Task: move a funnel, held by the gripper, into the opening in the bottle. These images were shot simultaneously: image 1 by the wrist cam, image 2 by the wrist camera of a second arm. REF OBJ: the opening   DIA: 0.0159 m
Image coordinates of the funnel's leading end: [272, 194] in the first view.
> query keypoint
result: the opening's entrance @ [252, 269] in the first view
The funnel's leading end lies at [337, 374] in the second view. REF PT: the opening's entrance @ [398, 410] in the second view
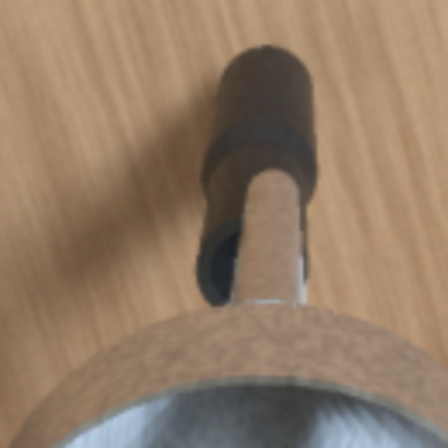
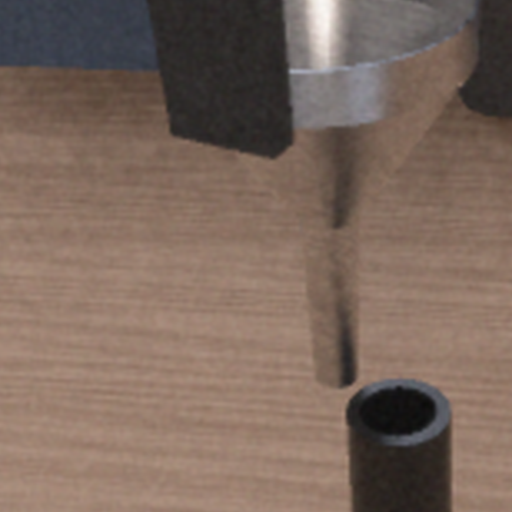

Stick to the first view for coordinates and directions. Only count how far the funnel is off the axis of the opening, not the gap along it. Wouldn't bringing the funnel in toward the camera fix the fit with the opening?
No

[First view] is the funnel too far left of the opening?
no

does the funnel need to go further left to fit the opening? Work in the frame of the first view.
yes
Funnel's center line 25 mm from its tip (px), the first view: [269, 276]
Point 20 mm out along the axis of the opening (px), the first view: [246, 341]
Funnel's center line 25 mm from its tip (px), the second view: [331, 275]
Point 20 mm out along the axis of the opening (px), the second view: [396, 330]
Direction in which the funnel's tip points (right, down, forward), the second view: [0.04, 0.82, 0.57]
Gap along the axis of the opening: 1.7 mm
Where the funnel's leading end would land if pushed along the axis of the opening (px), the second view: [337, 381]
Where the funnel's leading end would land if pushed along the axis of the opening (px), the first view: [272, 189]
